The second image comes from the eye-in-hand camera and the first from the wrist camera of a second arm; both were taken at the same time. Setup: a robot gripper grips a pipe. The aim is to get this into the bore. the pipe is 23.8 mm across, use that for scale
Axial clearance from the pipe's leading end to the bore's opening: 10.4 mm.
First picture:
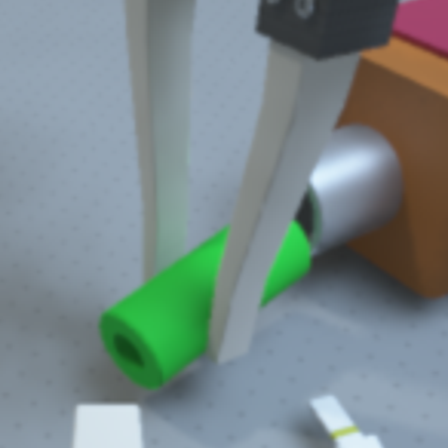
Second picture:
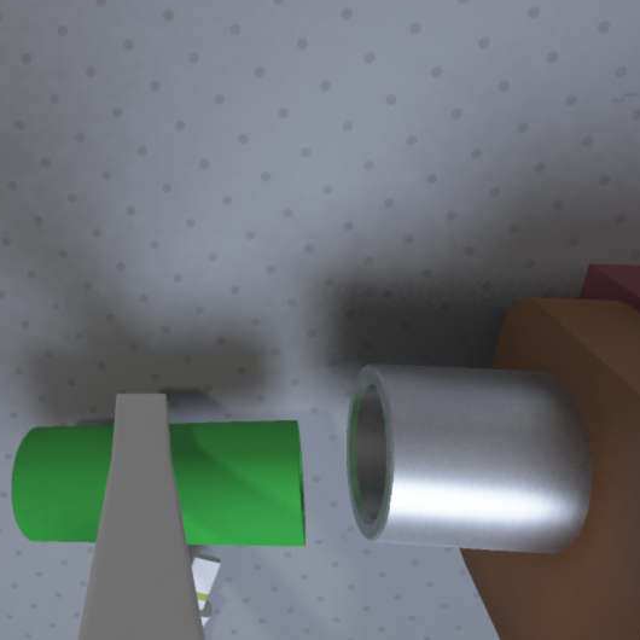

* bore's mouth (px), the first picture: (283, 208)
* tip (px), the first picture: (276, 242)
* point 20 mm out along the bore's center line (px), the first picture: (227, 230)
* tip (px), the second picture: (301, 481)
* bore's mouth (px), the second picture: (365, 450)
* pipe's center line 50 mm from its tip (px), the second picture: (61, 482)
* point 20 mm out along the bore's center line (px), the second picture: (256, 444)
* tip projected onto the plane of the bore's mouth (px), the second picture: (356, 485)
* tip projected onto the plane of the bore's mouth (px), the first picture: (305, 231)
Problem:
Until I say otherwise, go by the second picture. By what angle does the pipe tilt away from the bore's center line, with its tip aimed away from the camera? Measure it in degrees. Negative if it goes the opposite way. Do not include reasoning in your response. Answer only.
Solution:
-11.2
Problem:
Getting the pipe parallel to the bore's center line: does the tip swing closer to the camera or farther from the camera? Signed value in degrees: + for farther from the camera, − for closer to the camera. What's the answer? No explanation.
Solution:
11.2
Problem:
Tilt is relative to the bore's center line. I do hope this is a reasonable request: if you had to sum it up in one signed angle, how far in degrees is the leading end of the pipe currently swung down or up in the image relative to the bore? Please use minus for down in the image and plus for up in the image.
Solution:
+3.9°
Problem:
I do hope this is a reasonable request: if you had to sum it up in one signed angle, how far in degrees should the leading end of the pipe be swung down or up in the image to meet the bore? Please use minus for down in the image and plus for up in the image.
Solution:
-3.9°
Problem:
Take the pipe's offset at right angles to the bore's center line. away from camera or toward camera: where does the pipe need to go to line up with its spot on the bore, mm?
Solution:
toward camera, 7.7 mm
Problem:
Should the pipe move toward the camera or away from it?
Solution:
toward
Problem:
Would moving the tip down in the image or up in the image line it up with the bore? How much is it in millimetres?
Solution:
up, 6.5 mm
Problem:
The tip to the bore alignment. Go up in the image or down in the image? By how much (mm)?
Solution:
up, 6.5 mm
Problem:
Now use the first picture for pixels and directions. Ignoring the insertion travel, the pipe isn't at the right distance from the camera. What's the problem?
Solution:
It's too close to the camera.
